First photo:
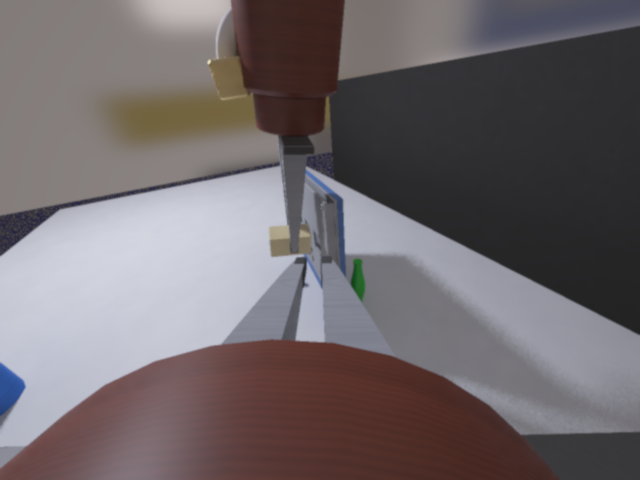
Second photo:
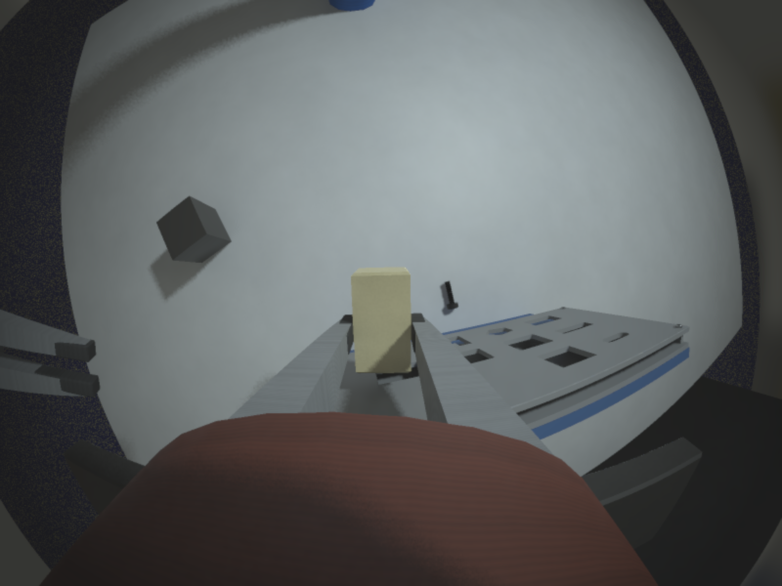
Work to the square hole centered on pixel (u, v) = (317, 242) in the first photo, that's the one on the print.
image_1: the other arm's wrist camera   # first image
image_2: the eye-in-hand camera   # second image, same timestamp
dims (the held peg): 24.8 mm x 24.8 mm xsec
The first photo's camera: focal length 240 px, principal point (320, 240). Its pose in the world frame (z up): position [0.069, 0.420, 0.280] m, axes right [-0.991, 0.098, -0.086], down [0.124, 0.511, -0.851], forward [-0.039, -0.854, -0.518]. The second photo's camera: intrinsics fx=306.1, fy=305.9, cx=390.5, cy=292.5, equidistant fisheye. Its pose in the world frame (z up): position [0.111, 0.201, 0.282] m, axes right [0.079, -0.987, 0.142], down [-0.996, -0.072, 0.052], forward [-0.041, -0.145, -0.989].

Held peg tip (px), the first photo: (309, 238)
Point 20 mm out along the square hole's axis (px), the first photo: (301, 246)
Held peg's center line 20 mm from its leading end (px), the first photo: (292, 239)
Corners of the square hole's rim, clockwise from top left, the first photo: (313, 229), (319, 238), (321, 256), (315, 246)
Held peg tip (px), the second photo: (384, 363)
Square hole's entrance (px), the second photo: (399, 372)
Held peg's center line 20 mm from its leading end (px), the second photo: (382, 324)
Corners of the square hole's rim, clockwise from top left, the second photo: (374, 369), (416, 361), (427, 374), (378, 384)
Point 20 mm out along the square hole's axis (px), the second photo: (393, 337)
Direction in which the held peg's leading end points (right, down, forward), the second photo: [0.02, 0.98, 0.17]
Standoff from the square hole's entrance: 10.9 mm
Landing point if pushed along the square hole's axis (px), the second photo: (387, 383)
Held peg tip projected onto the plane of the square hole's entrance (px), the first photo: (318, 236)
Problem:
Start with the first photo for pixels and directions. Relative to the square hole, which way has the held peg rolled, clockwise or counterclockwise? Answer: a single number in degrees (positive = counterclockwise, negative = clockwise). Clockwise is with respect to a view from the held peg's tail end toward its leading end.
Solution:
-8
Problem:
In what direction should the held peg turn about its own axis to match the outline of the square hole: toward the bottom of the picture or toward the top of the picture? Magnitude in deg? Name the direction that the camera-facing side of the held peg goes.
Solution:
8° up
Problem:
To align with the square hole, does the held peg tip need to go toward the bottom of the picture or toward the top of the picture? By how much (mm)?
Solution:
7.4 mm down
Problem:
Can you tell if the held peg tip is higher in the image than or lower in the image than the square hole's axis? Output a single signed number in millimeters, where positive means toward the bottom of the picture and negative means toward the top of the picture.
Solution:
-7.4
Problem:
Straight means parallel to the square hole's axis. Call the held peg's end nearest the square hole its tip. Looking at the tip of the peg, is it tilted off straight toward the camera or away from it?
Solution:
Toward
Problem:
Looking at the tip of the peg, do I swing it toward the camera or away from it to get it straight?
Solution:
Away
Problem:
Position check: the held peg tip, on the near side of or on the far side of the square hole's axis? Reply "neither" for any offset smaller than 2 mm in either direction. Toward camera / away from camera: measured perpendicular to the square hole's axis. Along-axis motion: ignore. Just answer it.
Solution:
Near side
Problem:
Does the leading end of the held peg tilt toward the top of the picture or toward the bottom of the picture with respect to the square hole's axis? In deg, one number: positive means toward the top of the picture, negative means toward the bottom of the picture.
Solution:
-9
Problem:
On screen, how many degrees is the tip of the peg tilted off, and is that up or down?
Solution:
9°, down
